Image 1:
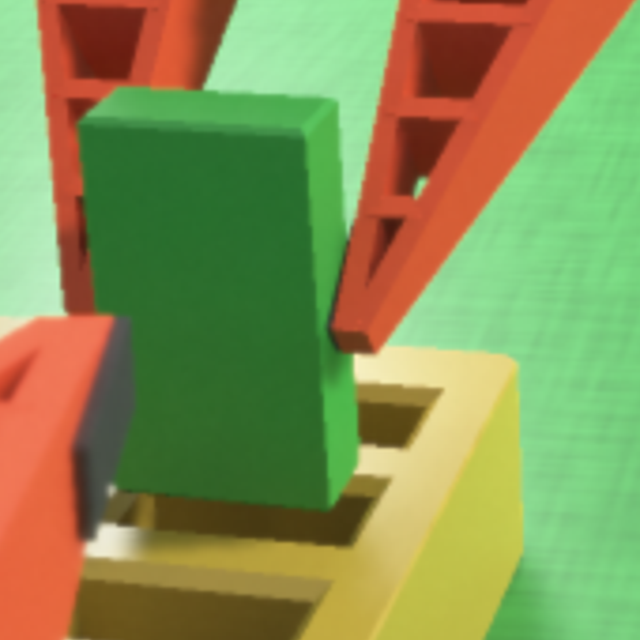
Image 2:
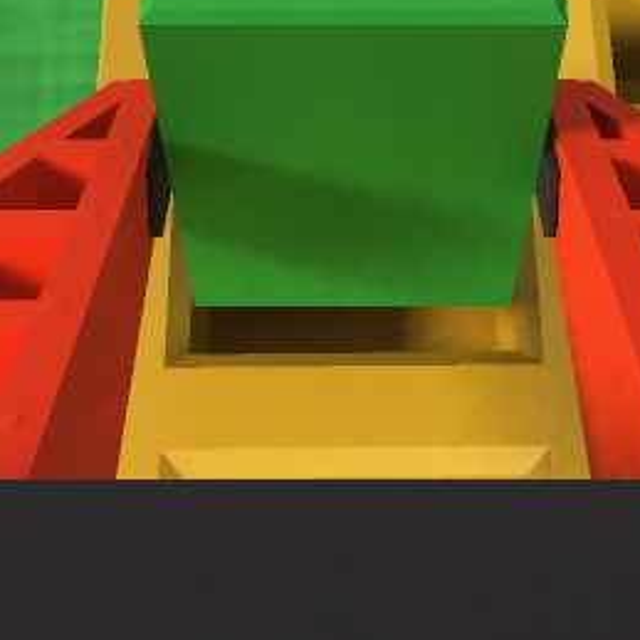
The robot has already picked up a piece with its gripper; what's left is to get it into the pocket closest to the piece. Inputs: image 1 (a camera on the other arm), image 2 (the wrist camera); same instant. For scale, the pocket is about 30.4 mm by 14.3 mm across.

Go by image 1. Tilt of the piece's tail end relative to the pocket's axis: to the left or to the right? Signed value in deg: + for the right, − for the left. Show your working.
Tip at (238, 481)
30 mm back along its center line: (220, 261)
If it were straight, that would be at (220, 261)
The difference has a component of 0.0 px to the right
At about 8.34 px/mm, that's 0.0 / 8.34 = 0.0 mm
Its tail end leans asin(0.0 / 30) = 0° that way
So: 0
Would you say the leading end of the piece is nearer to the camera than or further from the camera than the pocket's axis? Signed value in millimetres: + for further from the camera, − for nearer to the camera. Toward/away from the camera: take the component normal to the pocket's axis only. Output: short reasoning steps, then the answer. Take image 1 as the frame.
Image 1: tip at (238, 481), pocket at (243, 499)
Image 2: tip at (353, 247), pocket at (353, 271)
Let g be the gap along the axis, d the offset away from image 1's camera, and s the offset to the right in image 1
s ≈ -0.4 mm
In image 1 it looks 2.4 mm out along the axis: 0.88 g + 0.48 d = 2.4
In image 2 it looks 2.2 mm out along the axis: 0.4 g - 0.85 d - 0.34 s = 2.2
Solving: g = 3.2 mm, d = -0.9 mm
So: -0.9
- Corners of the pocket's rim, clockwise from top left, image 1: (150, 463), (374, 483), (341, 538), (109, 516)
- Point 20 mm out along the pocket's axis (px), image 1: (231, 356)
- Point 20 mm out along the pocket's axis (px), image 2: (353, 175)
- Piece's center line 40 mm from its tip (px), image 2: (353, 19)
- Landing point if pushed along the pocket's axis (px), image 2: (353, 261)
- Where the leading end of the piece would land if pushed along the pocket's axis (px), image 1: (240, 503)
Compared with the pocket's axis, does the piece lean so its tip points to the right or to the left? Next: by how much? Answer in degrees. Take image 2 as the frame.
0°
